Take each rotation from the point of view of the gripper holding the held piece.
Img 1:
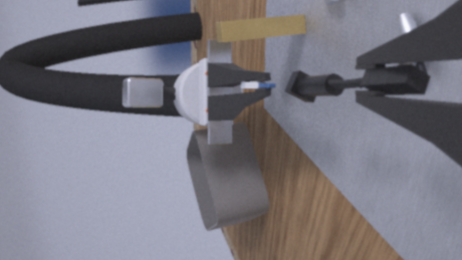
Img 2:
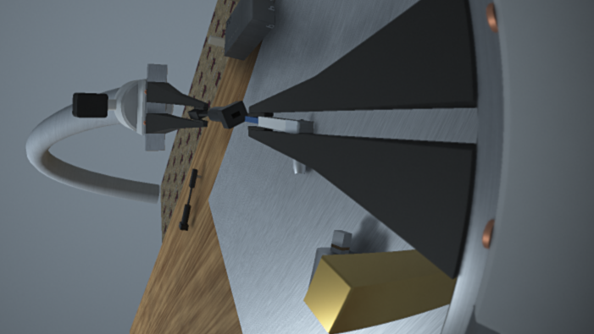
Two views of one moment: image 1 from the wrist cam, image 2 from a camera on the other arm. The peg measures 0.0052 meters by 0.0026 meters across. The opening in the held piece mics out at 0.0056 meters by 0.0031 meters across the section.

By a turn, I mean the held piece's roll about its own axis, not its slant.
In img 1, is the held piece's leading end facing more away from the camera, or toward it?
away
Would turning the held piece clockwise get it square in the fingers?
no
